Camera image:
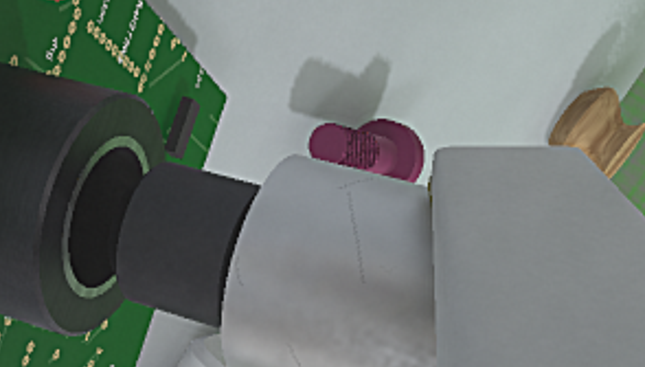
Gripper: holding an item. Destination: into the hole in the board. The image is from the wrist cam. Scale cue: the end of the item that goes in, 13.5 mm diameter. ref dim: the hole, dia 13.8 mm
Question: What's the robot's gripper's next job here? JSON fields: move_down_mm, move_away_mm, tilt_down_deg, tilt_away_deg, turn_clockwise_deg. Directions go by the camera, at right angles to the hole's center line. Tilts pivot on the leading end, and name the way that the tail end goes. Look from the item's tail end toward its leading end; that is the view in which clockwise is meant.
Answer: {"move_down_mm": -0.2, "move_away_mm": 0.0, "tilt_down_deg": 0, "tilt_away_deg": 0, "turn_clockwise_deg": 0}
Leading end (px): (134, 226)
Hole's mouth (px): (108, 217)
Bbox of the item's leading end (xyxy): [108, 178, 158, 275]
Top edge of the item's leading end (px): (148, 178)
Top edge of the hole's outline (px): (128, 147)
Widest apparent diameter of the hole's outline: 146 px
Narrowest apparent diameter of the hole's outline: 68 px
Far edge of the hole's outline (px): (138, 226)
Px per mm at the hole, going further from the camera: 4.9
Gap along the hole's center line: 2.9 mm
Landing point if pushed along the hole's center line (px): (107, 219)
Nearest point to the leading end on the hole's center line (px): (134, 225)
